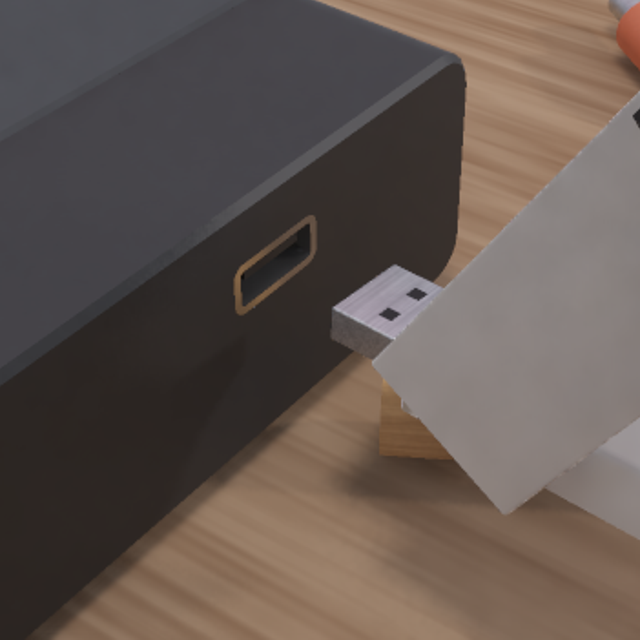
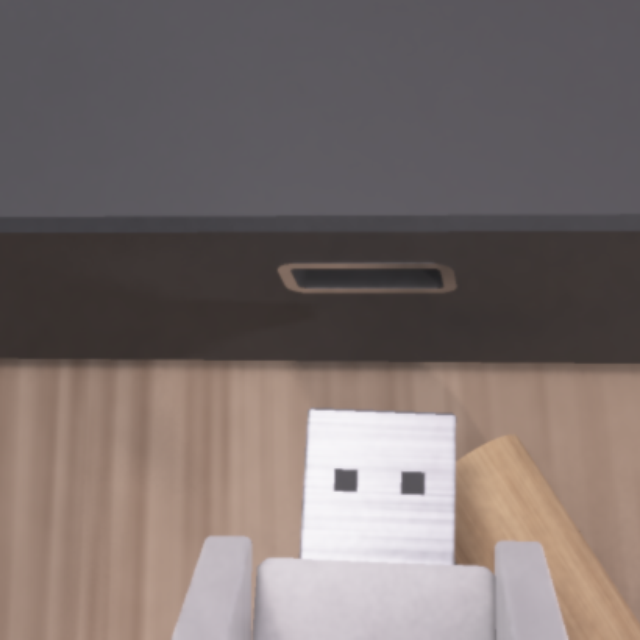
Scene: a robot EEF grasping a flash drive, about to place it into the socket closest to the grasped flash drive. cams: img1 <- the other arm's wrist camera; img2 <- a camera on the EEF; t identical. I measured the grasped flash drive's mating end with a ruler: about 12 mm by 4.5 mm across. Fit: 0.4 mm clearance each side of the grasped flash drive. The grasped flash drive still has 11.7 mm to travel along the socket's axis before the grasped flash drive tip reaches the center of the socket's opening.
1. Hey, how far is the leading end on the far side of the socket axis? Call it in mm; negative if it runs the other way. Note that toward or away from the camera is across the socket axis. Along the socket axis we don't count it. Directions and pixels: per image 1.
+1.4

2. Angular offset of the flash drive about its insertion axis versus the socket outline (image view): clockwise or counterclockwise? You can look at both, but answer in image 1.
clockwise

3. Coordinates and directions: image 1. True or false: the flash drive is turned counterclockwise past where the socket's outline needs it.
False

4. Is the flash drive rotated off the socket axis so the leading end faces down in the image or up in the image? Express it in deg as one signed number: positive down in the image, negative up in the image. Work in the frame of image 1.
0
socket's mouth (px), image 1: [276, 264]
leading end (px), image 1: [362, 300]
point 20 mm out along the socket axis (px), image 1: [411, 334]
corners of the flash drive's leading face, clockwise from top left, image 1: [331, 306], [394, 262], [391, 293], [328, 338]
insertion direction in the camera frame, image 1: [-0.78, -0.37, 0.50]
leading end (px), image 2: [381, 416]
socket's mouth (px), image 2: [367, 278]
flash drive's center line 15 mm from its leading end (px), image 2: [375, 611]
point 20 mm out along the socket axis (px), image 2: [357, 519]
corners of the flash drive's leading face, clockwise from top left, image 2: [307, 406], [456, 412], [454, 426], [310, 420]
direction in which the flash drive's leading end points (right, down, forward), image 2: [0.04, -0.88, 0.48]
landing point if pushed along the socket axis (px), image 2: [387, 279]
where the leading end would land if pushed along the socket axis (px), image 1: [285, 260]
